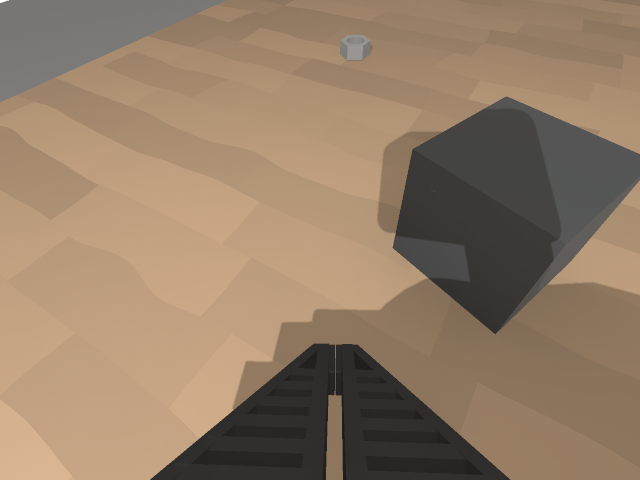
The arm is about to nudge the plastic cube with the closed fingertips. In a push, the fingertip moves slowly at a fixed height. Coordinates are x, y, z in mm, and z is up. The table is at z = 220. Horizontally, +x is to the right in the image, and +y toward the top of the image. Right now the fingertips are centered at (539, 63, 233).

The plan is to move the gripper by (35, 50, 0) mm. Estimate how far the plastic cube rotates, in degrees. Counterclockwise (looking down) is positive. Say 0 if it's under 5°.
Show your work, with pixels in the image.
The push goes from (335, 354) to (422, 227).
In the image, it goes mostly up.
The center of mass is at (501, 212). Projected to the push's height, it's at (490, 233).
The push's line passes left of the center of mass.
Pushing up, left of the center of mass, turns it clockwise.
Answer: -13

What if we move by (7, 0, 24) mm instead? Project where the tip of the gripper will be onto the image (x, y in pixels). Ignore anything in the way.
(363, 316)

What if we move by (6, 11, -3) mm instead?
(353, 325)
